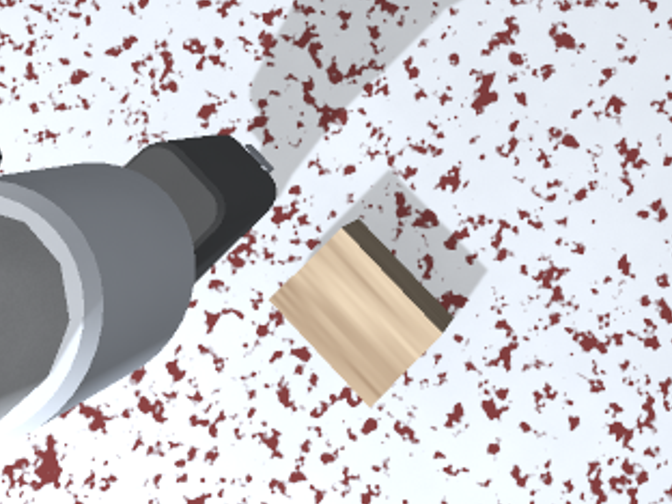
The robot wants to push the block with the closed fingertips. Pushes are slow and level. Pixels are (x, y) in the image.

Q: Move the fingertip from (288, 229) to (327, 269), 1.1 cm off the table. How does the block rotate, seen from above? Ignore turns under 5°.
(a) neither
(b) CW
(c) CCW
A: a
